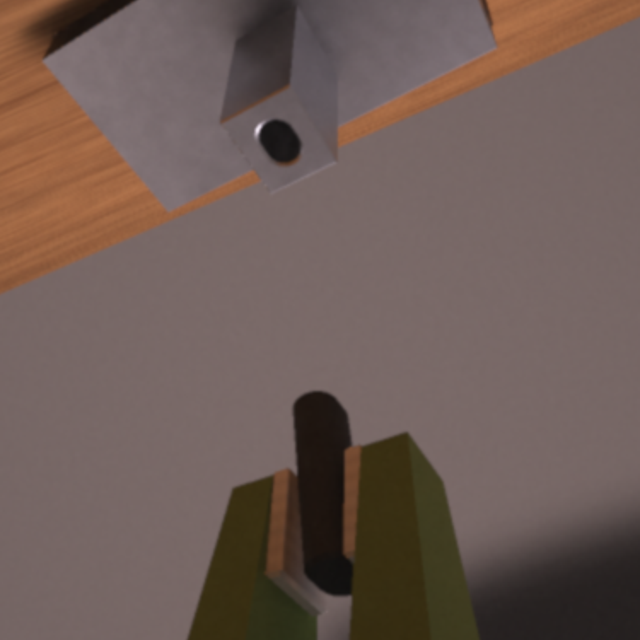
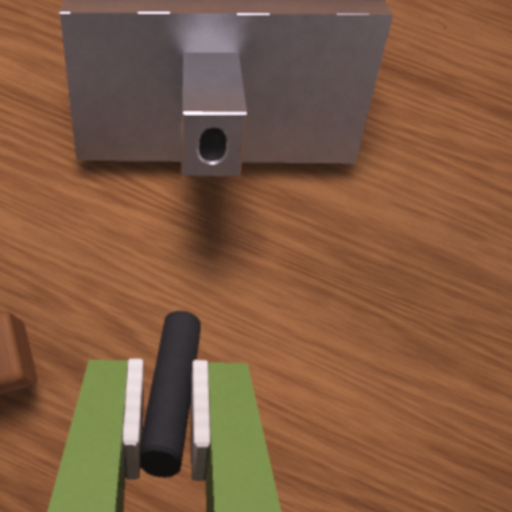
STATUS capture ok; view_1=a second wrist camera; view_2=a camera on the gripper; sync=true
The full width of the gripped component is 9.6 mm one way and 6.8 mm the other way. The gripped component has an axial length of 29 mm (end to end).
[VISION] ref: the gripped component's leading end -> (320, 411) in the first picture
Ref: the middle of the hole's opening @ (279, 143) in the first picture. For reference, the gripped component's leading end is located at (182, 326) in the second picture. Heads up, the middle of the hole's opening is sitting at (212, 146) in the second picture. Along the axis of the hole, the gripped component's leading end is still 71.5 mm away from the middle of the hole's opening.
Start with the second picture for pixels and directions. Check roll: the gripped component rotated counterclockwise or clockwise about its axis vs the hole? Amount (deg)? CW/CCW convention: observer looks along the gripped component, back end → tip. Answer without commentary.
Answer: 0°
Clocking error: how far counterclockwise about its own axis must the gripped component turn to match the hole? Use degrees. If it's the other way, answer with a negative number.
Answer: 0
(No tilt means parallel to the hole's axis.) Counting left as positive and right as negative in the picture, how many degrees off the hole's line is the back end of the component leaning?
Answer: 7°
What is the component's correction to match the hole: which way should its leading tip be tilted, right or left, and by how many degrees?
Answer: Left, 7 degrees
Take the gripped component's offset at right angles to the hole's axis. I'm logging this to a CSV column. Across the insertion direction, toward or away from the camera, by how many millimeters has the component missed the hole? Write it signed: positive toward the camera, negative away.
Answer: 6
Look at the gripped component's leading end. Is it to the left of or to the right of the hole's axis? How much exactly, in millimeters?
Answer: Left, 8 mm
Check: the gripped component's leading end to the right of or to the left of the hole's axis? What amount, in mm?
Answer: Left, 8 mm
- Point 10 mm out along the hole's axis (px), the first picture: (276, 170)
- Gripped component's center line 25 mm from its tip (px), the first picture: (335, 552)
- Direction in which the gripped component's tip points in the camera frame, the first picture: [-0.08, -0.69, 0.72]
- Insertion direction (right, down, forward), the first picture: [0.02, -0.75, 0.66]
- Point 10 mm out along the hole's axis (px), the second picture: (214, 166)
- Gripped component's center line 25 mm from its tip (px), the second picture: (162, 443)
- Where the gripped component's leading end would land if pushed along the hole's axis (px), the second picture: (182, 128)
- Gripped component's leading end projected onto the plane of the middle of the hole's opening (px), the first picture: (327, 146)
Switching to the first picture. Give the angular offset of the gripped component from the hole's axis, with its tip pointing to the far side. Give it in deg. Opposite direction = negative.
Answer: +6
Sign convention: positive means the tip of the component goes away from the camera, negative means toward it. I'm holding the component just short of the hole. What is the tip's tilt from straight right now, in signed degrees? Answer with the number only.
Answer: 6
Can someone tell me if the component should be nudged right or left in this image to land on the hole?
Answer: It should be nudged left.
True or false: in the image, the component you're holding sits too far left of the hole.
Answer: False
